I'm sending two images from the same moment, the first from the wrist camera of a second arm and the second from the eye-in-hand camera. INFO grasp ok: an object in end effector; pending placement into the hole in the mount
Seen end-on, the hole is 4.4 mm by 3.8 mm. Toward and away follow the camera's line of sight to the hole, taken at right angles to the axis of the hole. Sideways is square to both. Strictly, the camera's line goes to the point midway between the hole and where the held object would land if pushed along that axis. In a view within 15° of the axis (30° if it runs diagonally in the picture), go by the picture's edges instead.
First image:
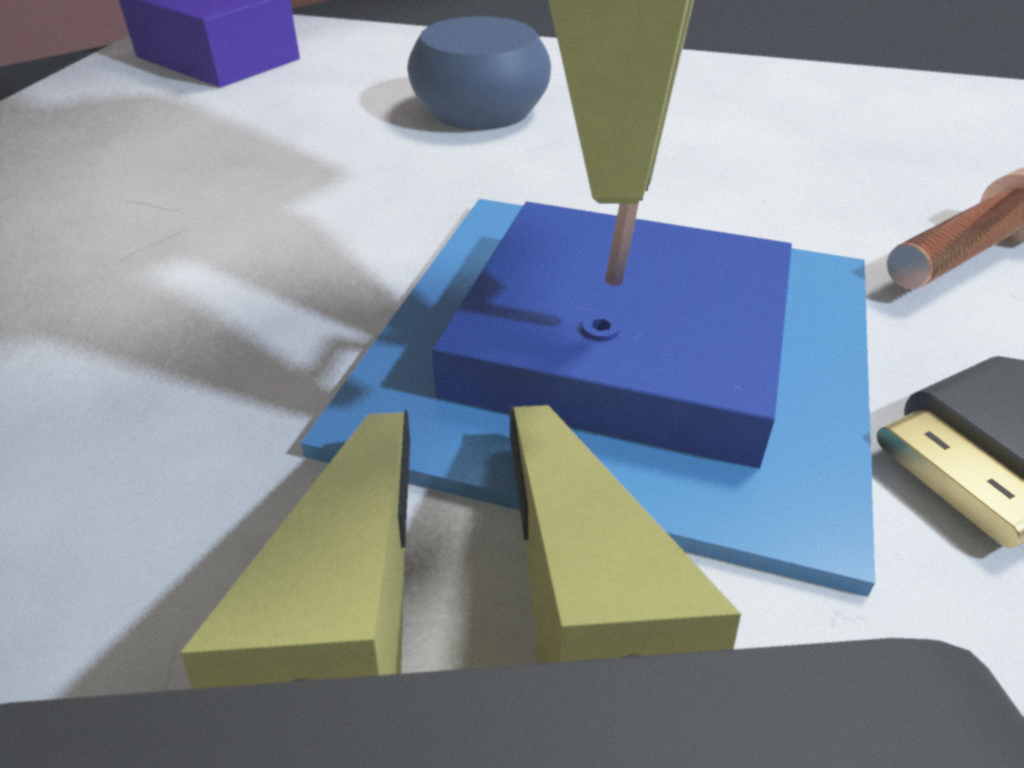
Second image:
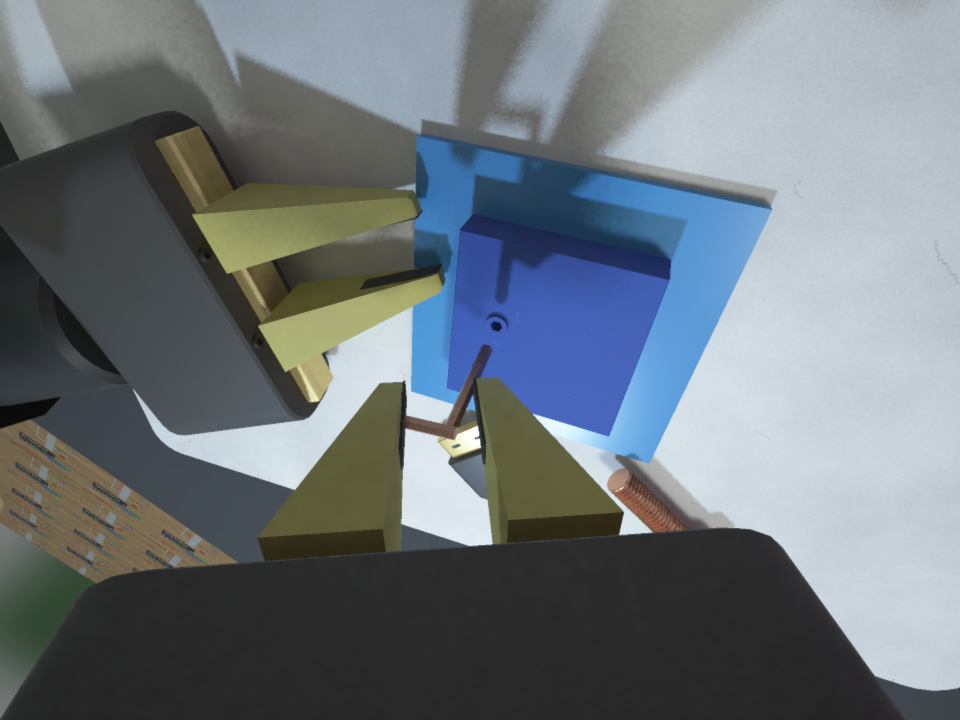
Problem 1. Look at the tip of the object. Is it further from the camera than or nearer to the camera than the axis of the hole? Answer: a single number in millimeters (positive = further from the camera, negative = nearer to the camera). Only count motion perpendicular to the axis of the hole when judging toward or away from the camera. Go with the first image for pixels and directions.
0

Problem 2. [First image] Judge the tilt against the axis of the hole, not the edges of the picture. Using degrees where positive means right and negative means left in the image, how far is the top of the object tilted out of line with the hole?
5°

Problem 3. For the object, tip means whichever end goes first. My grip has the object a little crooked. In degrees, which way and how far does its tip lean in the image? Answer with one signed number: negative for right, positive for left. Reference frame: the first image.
5°

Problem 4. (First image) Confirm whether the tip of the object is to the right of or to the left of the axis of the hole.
right

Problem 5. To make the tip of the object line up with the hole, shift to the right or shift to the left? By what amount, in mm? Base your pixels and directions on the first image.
left, 2 mm
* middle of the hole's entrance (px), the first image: [601, 324]
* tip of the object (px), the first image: [613, 281]
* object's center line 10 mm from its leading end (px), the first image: [622, 236]
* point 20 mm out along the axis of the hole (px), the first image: [609, 237]
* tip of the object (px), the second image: [486, 348]
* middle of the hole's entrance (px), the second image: [496, 326]
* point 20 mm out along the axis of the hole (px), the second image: [477, 361]
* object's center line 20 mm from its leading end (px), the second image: [467, 391]
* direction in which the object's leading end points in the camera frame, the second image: [0.29, -0.64, 0.71]
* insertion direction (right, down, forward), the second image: [0.30, -0.58, 0.76]
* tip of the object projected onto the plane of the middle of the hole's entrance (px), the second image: [496, 330]
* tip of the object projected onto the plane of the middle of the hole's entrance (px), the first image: [609, 325]

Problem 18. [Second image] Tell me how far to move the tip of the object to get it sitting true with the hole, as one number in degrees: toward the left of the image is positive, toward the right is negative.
-2°

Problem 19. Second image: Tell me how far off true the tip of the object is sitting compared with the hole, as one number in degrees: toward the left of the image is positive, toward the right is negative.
2°
